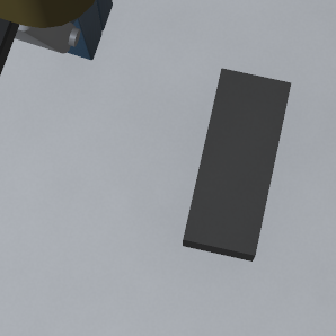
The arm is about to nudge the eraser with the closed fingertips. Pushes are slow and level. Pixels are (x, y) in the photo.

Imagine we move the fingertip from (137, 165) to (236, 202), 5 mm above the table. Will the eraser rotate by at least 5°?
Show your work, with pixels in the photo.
In the photo, it goes mostly right.
The center of mass is at (236, 164).
The push's line passes below the center of mass.
Pushing right, below the center of mass, turns it counterclockwise.
Answer: Yes.
